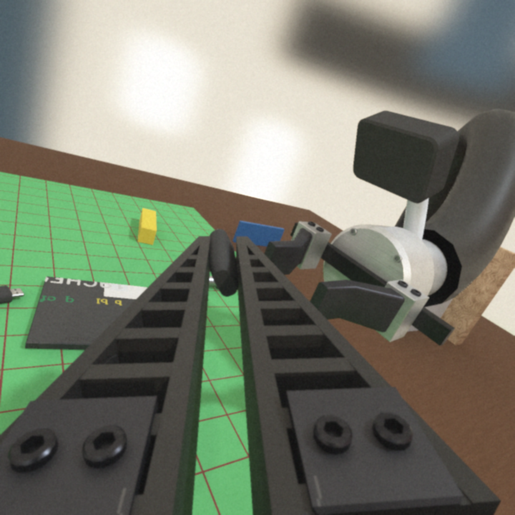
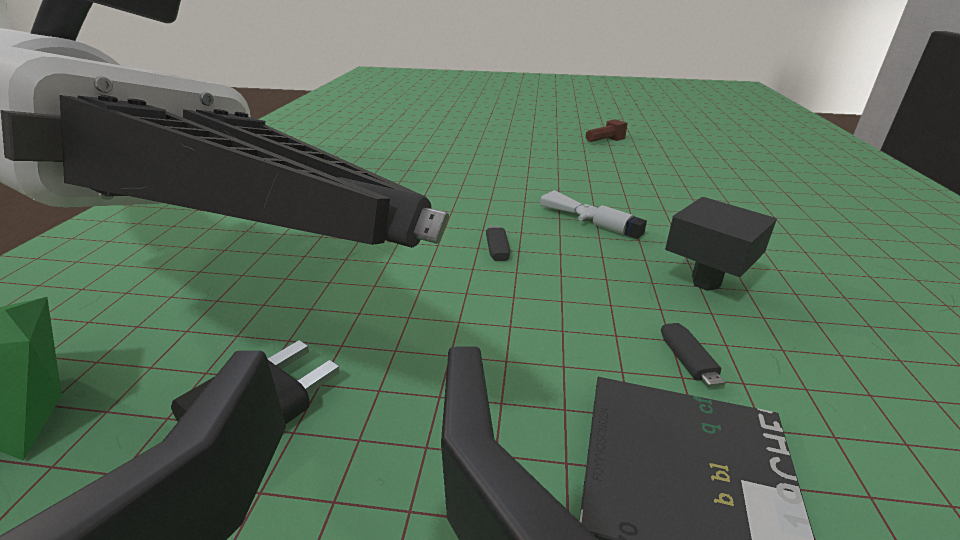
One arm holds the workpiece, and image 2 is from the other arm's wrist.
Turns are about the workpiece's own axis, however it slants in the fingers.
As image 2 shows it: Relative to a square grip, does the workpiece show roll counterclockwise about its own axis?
no

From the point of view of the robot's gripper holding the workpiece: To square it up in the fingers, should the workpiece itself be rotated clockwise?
yes

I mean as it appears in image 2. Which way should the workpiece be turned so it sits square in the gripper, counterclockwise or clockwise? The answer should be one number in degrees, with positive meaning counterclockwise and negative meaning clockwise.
26

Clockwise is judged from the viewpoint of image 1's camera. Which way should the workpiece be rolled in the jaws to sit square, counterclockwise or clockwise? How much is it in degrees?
clockwise, 26°
